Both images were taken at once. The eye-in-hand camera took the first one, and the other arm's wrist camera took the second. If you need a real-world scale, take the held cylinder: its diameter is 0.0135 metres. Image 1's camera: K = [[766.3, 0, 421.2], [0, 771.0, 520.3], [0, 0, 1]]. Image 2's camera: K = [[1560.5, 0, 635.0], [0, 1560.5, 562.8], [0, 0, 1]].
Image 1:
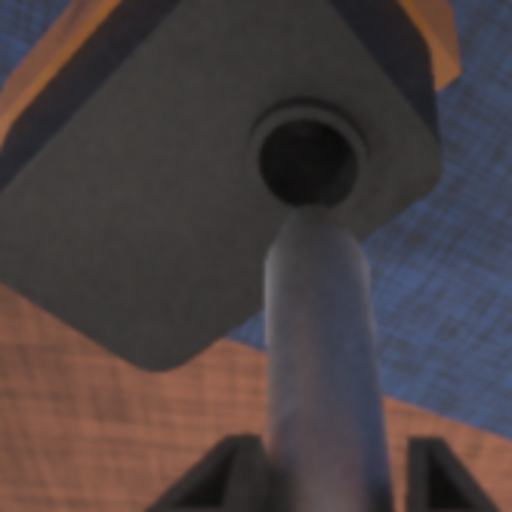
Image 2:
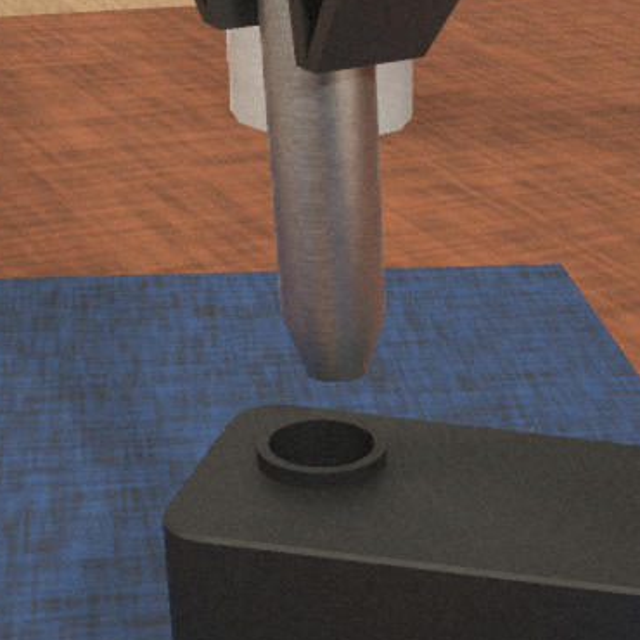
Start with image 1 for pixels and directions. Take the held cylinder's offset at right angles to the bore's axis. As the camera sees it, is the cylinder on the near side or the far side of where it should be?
the far side
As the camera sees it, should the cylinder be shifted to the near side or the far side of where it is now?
the near side
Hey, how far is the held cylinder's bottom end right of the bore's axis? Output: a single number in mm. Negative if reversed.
+1.2
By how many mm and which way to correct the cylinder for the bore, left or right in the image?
1.2 mm left
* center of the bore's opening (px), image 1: (308, 167)
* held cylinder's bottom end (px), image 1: (314, 230)
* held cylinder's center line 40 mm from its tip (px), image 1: (329, 466)
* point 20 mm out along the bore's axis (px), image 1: (303, 263)
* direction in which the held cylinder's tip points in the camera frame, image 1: [-0.11, -0.84, 0.53]
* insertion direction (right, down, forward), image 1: [-0.05, -0.85, 0.53]
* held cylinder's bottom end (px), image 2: (337, 370)
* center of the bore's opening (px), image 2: (321, 442)
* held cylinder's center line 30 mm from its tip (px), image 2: (324, 142)
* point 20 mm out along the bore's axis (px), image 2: (318, 302)
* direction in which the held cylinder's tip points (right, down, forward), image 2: [-0.04, 0.88, 0.47]
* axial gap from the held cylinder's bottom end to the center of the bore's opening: 9.4 mm
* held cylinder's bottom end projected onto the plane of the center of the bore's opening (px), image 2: (338, 434)
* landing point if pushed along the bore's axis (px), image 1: (316, 188)
